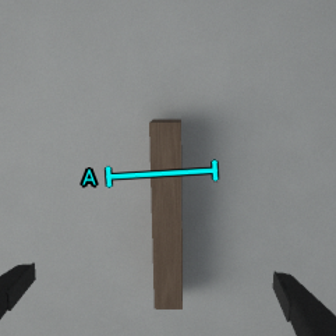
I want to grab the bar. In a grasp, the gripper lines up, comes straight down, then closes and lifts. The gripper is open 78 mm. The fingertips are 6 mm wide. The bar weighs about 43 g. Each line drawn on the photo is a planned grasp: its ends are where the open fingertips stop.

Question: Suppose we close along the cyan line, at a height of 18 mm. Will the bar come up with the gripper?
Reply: Yes
